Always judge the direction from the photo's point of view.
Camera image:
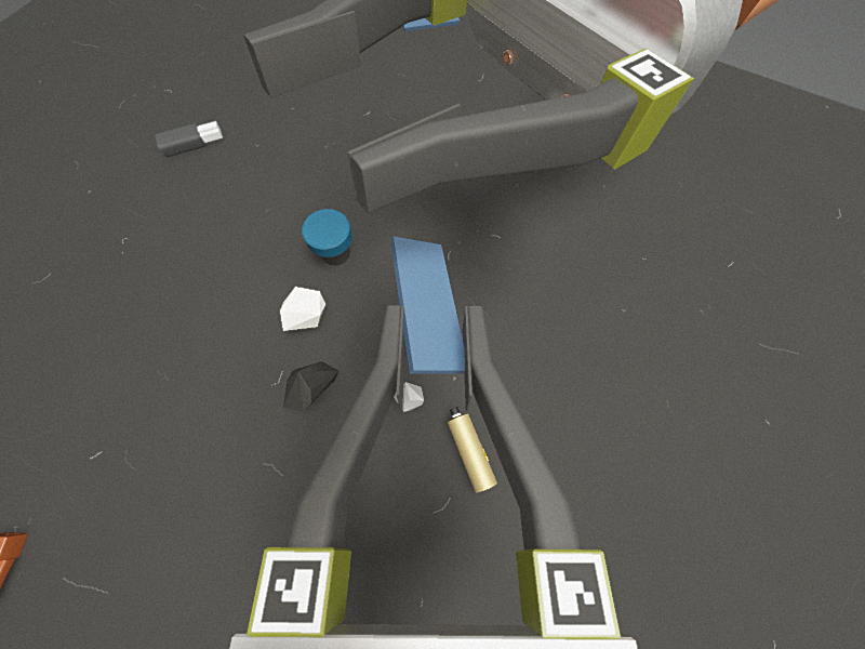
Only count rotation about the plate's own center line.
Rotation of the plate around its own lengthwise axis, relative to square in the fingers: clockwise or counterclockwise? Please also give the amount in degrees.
Clockwise, 25°
